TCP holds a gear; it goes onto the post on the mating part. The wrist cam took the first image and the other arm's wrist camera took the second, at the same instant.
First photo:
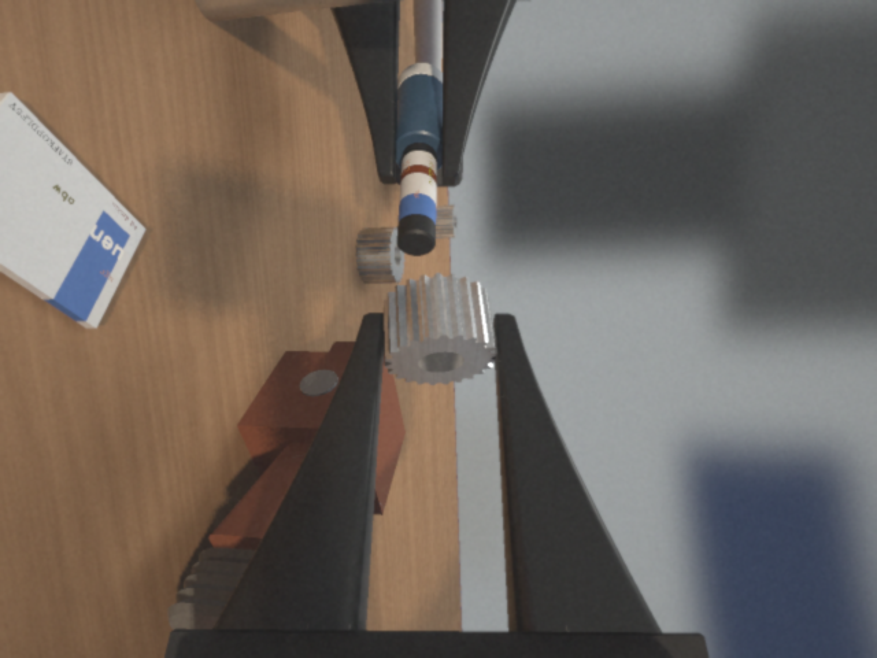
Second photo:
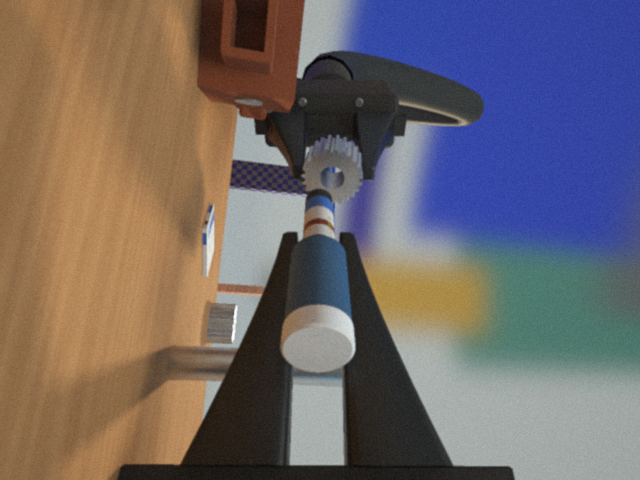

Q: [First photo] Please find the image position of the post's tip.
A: x=416, y=245

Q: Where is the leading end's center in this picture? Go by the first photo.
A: x=436, y=304

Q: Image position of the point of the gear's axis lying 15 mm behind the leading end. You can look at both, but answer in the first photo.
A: x=440, y=356

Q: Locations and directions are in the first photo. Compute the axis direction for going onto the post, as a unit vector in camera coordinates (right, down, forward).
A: [0.01, -0.85, 0.53]

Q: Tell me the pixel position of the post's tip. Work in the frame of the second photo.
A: x=318, y=200

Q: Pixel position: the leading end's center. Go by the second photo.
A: x=332, y=178

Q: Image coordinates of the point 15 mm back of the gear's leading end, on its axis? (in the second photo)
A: x=333, y=163

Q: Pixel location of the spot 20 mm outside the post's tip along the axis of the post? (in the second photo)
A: x=319, y=178

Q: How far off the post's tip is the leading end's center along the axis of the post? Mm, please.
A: 19.7 mm

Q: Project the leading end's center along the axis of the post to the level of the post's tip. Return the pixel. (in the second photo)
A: x=333, y=199

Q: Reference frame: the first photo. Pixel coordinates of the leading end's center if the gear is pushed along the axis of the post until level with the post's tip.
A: x=436, y=246

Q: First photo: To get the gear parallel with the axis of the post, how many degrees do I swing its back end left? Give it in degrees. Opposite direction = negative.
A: 5

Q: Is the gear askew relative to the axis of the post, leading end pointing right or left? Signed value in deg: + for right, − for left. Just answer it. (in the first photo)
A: -5

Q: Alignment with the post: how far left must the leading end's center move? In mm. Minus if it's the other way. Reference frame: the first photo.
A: 5.8
